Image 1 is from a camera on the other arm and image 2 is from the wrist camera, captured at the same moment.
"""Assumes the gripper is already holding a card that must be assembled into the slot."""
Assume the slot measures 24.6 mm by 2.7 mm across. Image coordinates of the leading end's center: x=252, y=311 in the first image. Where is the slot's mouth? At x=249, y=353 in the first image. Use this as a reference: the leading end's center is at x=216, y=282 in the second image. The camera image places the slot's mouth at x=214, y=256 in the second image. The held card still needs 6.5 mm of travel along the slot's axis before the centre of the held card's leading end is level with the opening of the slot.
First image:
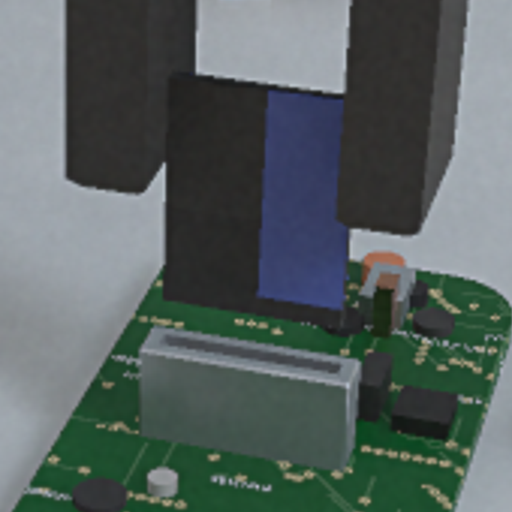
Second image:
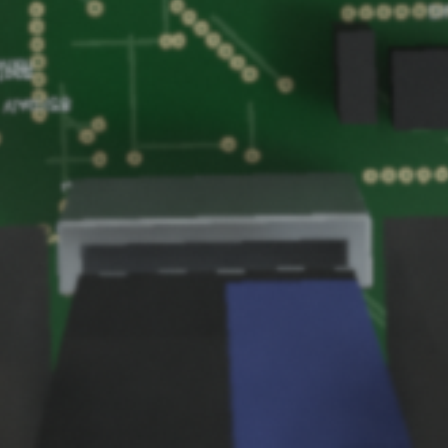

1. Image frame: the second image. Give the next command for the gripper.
It's lined up and straight, so guide it straight in.
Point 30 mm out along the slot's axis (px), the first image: x=259, y=148
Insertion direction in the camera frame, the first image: [-0.02, 0.82, 0.57]
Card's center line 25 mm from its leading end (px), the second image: x=220, y=416
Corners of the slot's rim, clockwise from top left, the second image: x=80, y=244, x=348, y=238, x=349, y=267, x=81, y=273
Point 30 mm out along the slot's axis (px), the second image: x=218, y=405
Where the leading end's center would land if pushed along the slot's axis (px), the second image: x=215, y=256
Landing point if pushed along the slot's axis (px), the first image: x=250, y=354
